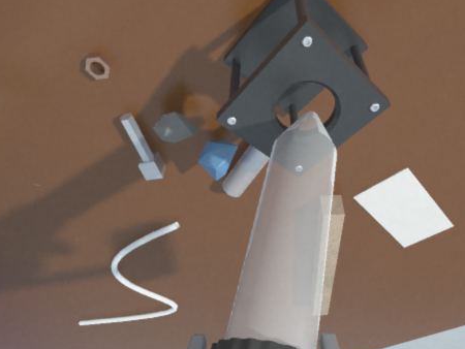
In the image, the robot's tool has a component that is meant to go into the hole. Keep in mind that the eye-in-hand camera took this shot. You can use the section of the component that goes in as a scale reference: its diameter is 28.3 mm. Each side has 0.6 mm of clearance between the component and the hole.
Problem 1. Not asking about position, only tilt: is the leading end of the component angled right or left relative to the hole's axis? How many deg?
12° right
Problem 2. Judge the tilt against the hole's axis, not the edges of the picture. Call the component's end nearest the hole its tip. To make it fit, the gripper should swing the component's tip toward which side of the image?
Left
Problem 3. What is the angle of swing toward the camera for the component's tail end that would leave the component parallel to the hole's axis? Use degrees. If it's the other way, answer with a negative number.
2
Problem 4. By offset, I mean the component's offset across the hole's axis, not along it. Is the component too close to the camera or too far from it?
Too far
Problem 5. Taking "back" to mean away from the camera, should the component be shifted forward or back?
forward
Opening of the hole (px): (305, 113)
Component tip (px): (310, 117)
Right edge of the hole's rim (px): (336, 107)
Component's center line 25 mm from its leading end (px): (304, 153)
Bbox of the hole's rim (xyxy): [274, 84, 336, 138]
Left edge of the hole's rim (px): (275, 118)
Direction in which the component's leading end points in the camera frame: [0.17, -0.80, 0.57]
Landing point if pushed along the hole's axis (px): (310, 116)
